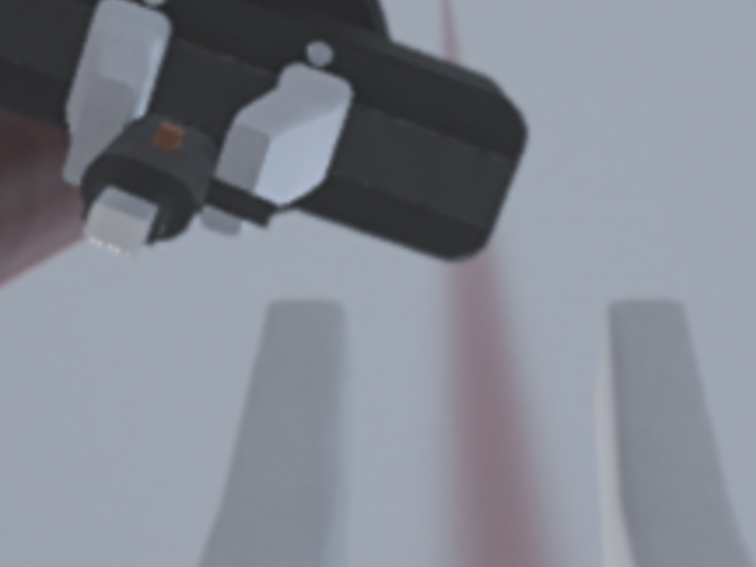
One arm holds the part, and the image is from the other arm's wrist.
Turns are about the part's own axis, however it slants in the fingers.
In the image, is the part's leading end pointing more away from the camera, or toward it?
Toward
